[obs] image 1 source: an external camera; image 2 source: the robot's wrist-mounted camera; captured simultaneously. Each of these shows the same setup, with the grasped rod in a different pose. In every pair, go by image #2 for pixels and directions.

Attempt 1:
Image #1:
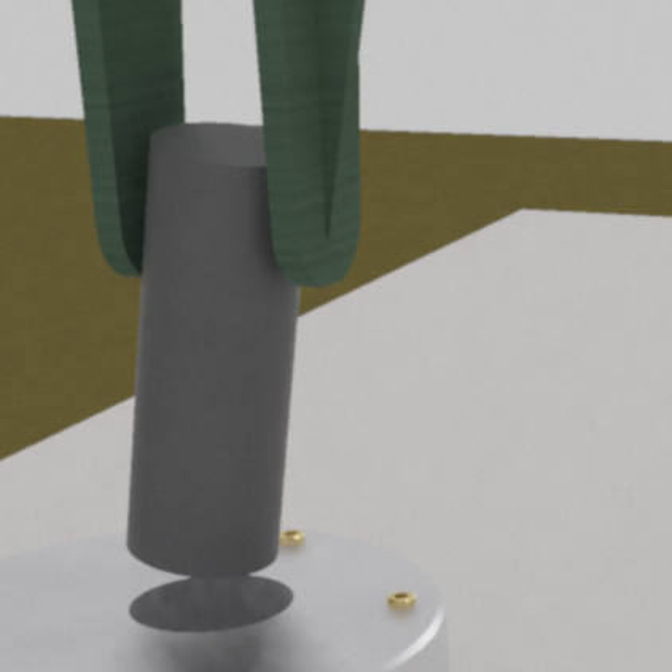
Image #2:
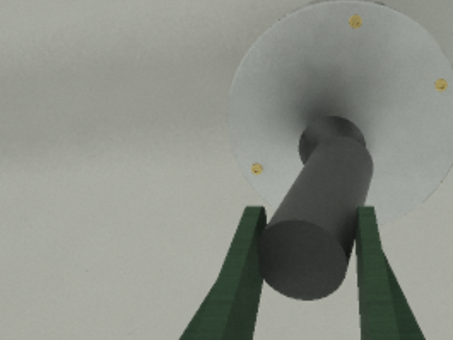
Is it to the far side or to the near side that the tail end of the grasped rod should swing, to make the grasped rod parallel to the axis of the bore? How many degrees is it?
0 degrees
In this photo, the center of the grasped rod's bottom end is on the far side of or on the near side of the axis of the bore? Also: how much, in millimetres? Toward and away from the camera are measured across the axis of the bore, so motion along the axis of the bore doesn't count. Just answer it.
far side, 5.0 mm

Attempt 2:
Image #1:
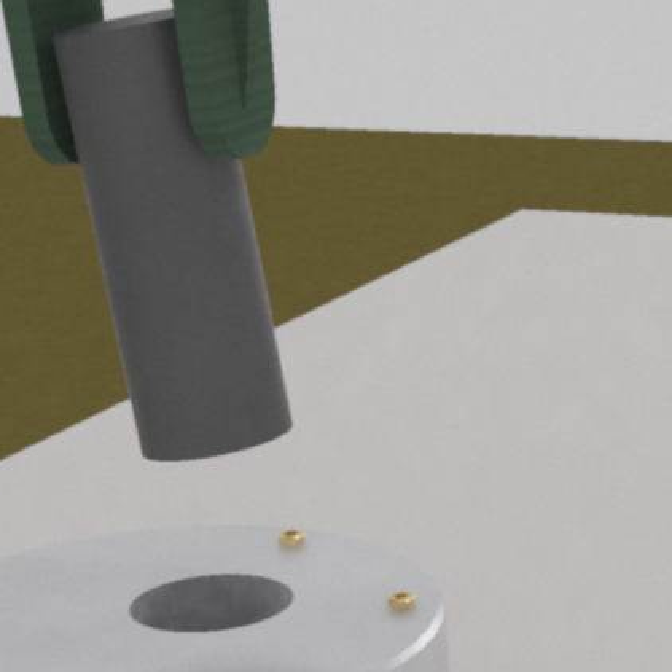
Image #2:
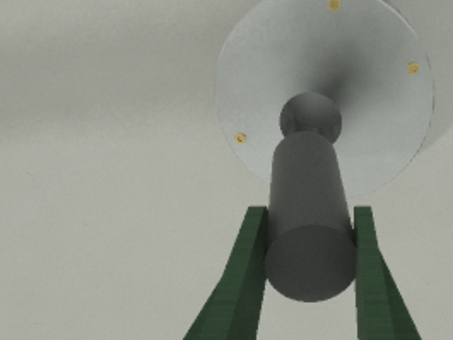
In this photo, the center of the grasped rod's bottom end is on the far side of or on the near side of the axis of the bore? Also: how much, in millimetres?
far side, 7.1 mm

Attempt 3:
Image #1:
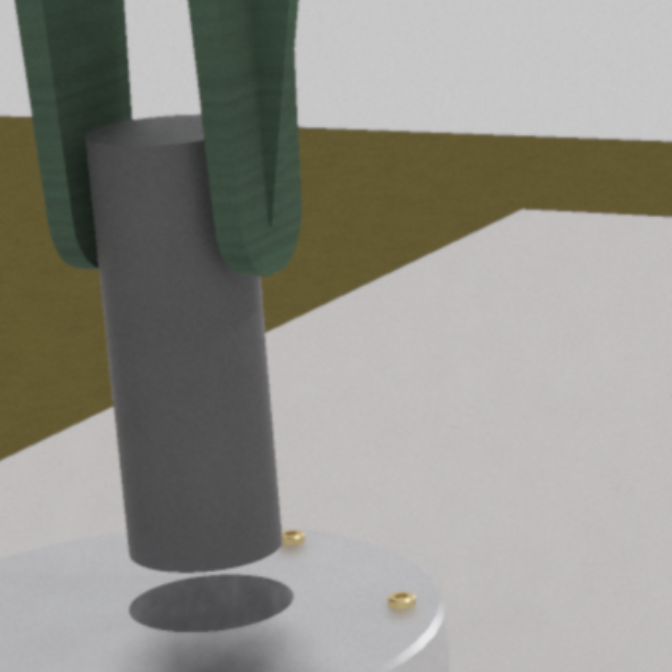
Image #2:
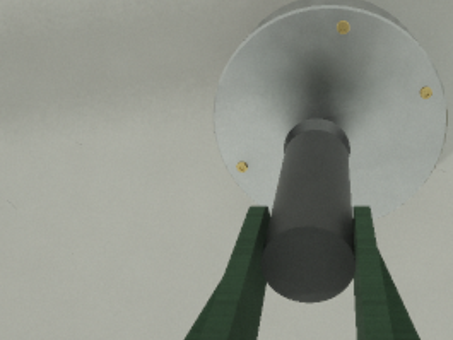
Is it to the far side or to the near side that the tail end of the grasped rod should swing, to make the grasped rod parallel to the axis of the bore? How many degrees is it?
0 degrees
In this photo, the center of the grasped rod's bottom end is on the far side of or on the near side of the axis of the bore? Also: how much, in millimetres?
0.0 mm
